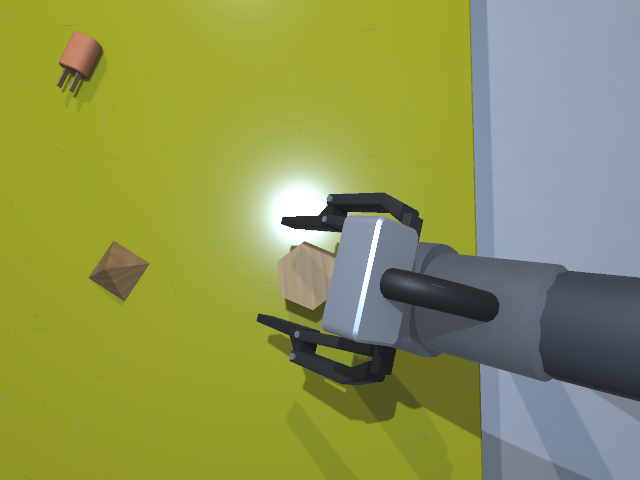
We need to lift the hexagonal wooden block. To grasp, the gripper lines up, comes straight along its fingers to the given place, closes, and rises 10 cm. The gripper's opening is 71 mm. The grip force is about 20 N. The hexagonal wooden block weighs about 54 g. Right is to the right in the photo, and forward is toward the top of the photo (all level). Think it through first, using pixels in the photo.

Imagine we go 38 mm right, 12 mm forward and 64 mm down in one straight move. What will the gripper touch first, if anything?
Path of the gripper's tip: (276, 270) to (324, 261)
Height above the table: 62 mm to -1 mm
After 41 mm, a finger hits the hexagonal wooden block at (313, 309).
Answer: The hexagonal wooden block
